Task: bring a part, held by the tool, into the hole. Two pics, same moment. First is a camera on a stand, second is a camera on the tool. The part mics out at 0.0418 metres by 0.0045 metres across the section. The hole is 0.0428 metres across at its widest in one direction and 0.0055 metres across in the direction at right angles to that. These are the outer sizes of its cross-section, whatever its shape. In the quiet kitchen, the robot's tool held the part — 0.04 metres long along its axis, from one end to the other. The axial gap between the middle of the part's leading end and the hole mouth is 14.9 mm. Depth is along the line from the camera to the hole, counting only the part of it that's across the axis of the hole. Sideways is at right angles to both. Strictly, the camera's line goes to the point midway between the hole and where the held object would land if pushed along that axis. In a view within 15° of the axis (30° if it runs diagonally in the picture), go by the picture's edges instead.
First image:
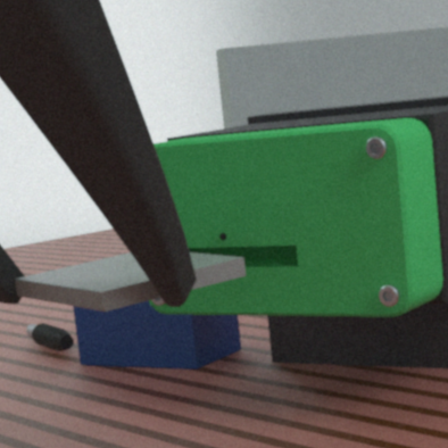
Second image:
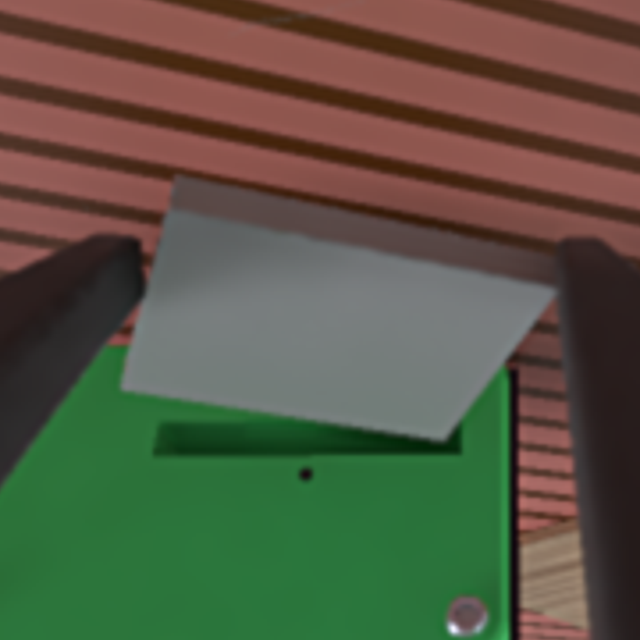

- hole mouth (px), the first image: (225,257)
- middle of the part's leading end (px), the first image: (194,261)
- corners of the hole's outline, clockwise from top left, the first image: (158,248), (296,245), (298,266), (160,268)
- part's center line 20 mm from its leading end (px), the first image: (128,277)
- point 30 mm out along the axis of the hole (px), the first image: (159,278)
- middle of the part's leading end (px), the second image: (290,401)
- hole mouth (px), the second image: (309,437)
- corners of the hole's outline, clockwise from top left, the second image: (158,421), (462,418), (461,454), (152,457)
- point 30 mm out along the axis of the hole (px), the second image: (277,334)
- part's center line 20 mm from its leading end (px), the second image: (328,326)
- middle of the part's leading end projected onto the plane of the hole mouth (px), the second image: (305,447)
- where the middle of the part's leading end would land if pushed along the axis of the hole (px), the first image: (226,251)

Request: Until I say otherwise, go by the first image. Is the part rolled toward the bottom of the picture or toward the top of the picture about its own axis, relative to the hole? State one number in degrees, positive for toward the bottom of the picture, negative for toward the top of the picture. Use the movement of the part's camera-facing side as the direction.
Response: 0

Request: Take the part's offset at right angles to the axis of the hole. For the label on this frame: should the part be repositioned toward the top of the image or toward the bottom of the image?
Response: Bottom

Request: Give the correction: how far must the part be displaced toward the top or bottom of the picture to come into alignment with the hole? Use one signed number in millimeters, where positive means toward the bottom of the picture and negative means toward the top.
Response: +1.4 mm

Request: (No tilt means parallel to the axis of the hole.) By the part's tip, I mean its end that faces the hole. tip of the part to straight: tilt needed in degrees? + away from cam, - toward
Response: +20°

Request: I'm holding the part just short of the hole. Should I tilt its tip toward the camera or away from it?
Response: Away from the camera.
